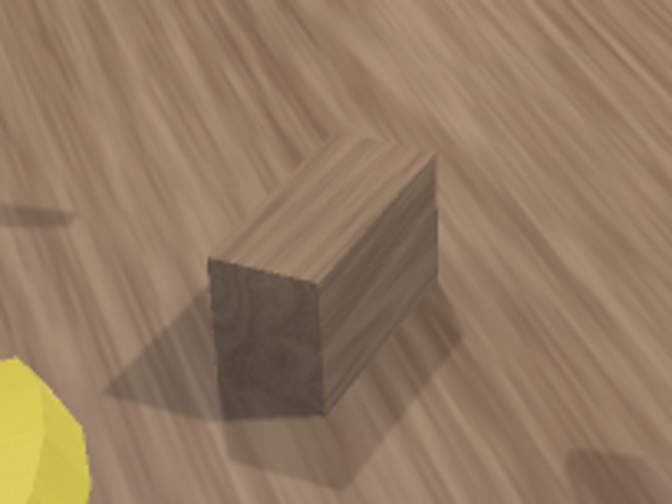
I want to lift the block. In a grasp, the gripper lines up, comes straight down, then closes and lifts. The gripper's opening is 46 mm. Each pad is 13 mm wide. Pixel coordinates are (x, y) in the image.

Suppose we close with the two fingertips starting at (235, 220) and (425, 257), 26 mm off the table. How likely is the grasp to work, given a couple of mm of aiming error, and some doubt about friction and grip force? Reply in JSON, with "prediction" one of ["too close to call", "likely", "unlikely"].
{"prediction": "likely"}
